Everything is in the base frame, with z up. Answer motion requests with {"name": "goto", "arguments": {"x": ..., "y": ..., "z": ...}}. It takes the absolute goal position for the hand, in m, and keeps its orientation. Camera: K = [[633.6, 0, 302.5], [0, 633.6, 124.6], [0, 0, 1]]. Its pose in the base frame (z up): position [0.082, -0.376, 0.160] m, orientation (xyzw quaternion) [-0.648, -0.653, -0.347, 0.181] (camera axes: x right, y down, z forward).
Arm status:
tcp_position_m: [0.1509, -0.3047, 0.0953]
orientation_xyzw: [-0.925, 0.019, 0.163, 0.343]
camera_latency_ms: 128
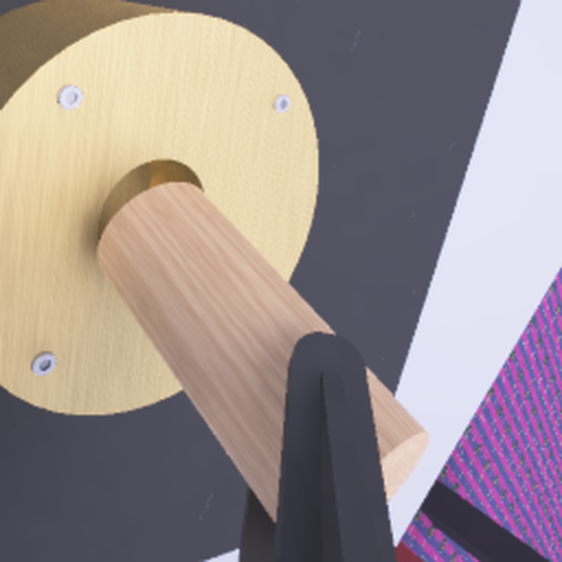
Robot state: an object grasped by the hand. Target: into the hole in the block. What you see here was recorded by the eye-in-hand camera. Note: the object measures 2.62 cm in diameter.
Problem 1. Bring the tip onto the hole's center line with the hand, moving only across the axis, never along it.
{"name": "goto", "arguments": {"x": 0.1502, "y": -0.3011, "z": 0.0953}}
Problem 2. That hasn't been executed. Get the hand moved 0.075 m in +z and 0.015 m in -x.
{"name": "goto", "arguments": {"x": 0.1359, "y": -0.3047, "z": 0.1703}}
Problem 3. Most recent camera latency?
128 ms
